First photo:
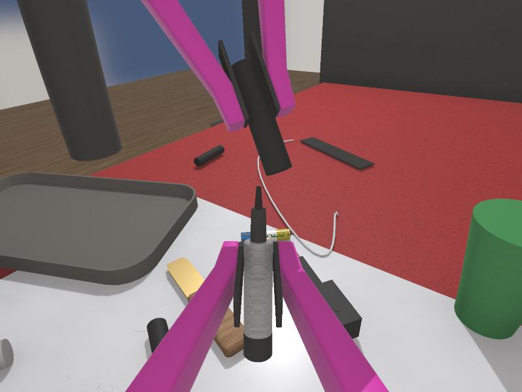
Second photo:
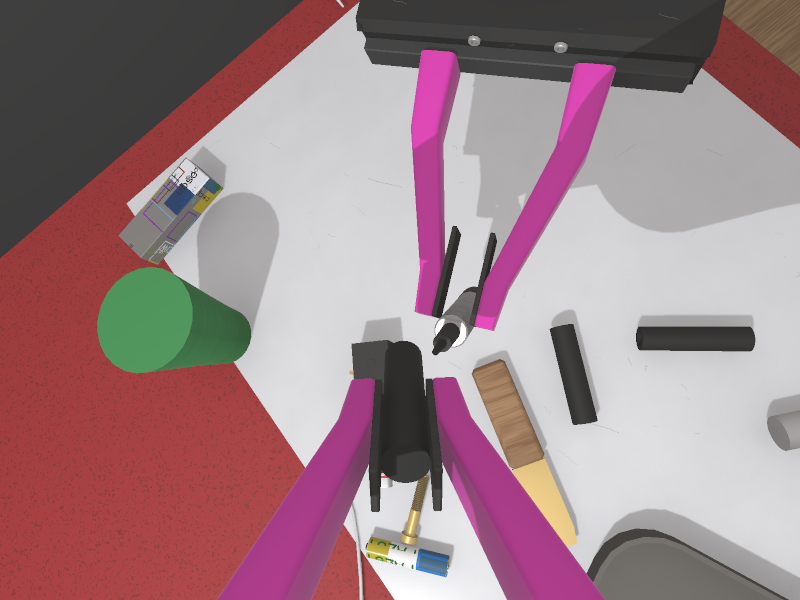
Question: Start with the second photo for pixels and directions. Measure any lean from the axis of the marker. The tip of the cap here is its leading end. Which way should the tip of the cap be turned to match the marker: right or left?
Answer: Right
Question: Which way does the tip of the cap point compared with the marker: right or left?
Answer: Left
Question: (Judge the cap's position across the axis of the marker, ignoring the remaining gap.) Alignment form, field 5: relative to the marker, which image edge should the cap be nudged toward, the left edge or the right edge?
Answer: Right edge
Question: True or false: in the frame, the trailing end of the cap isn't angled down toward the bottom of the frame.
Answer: False
